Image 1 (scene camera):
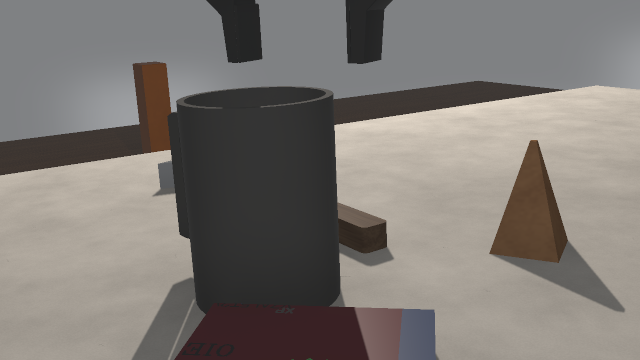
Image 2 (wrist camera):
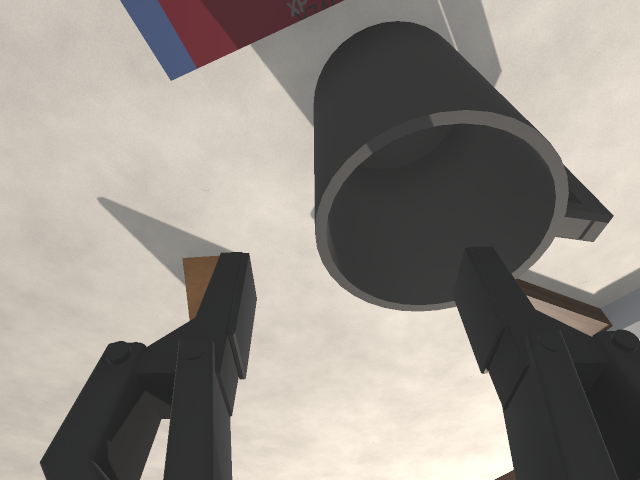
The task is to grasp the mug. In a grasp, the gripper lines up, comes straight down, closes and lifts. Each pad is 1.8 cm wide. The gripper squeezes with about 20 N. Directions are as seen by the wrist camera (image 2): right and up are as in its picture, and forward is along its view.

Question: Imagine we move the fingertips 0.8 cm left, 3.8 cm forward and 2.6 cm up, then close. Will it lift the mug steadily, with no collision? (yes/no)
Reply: yes
